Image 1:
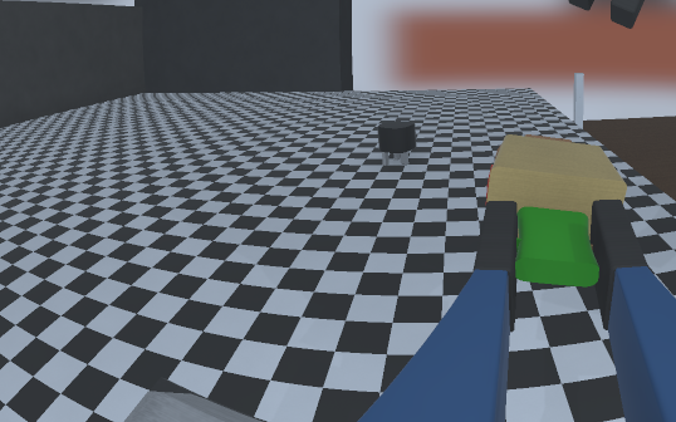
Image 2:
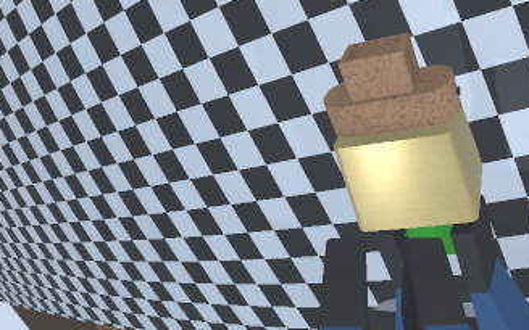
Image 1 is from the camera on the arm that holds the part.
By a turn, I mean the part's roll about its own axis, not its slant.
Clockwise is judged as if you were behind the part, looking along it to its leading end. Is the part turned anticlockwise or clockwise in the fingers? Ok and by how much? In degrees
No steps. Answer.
8° clockwise
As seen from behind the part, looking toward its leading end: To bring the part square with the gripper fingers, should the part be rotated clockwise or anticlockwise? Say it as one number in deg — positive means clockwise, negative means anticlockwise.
-8
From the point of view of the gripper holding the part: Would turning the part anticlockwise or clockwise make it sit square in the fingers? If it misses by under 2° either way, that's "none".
Anticlockwise
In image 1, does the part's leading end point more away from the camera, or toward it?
Away
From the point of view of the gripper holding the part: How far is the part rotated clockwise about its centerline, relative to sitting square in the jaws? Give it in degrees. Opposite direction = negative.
8
